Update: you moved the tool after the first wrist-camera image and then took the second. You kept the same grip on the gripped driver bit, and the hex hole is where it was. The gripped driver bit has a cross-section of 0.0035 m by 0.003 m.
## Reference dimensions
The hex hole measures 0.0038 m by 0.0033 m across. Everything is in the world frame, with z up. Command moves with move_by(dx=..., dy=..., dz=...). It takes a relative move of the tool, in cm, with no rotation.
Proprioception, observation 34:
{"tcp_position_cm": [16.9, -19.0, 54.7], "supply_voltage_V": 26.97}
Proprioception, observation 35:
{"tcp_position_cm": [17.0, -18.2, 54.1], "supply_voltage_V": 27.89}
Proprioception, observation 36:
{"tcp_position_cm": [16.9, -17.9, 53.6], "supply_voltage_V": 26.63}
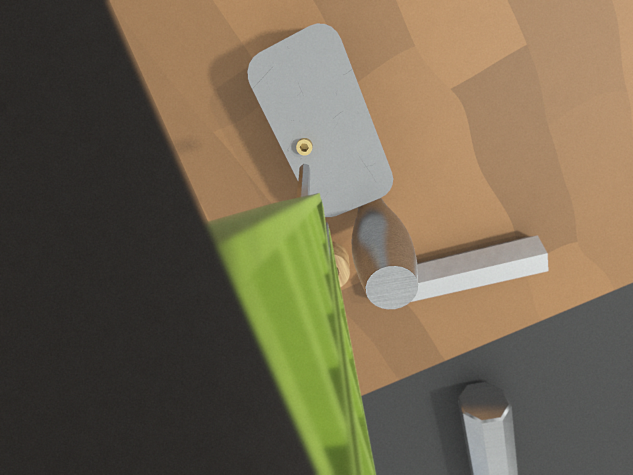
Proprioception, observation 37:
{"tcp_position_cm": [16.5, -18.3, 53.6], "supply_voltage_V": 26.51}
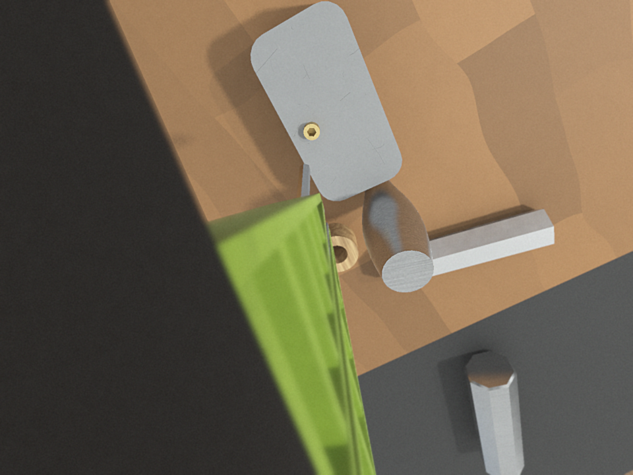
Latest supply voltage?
26.51 V
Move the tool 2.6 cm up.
move_by(dx=0.0, dy=0.0, dz=2.6)
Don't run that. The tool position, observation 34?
[16.9, -19.0, 54.7]
